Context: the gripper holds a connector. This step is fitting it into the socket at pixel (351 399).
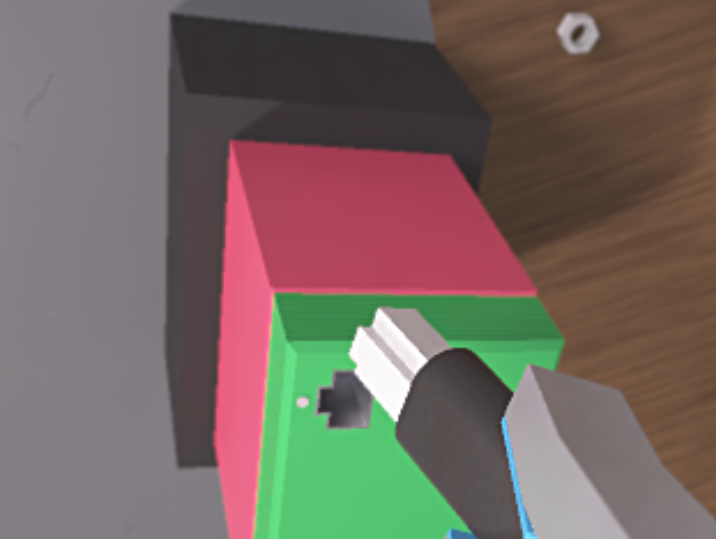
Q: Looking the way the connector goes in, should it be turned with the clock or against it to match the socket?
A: Against it

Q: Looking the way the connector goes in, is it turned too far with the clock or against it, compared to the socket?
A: With it

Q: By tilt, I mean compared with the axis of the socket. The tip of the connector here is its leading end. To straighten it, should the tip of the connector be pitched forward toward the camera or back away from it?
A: The tip should be pitched back away from the camera.

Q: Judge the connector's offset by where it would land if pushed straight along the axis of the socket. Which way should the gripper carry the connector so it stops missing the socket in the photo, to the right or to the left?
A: It should carry it to the left.

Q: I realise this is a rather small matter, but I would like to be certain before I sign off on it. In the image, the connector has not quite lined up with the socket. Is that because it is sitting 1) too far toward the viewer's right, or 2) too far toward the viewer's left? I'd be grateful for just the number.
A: 1

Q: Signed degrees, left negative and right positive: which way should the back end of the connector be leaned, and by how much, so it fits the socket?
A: -15°

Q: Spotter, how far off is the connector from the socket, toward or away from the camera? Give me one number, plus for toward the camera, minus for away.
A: +19.6 mm

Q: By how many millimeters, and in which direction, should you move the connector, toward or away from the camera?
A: 19.6 mm away from the camera

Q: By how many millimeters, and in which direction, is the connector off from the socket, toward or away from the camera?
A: 19.6 mm toward the camera
